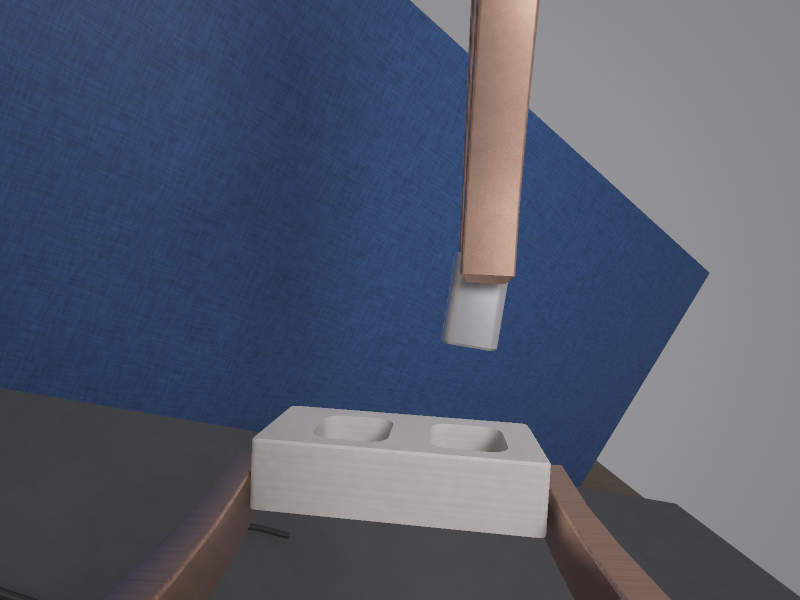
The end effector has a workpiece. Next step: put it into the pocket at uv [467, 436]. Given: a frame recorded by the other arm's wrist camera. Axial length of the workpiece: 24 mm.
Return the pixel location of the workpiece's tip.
(467, 344)
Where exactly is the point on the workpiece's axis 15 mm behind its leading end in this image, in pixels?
(476, 290)
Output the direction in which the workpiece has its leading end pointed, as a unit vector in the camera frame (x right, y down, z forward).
[-0.16, 0.99, 0.04]
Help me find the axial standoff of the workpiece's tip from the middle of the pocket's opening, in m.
0.020 m
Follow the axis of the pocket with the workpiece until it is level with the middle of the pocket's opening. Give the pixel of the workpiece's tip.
(463, 417)
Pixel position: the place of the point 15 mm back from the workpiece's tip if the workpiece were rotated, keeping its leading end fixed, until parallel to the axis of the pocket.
(471, 289)
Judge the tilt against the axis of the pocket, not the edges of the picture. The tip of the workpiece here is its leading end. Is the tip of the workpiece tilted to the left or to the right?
The tip is tilted to the left.
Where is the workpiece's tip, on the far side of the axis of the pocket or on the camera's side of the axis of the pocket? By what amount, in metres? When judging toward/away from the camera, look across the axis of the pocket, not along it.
far side, 0.016 m
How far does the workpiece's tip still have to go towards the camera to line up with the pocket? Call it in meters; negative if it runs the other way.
0.016
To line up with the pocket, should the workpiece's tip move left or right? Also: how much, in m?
right, 0.001 m
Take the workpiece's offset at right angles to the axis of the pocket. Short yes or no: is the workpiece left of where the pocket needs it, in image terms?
Yes
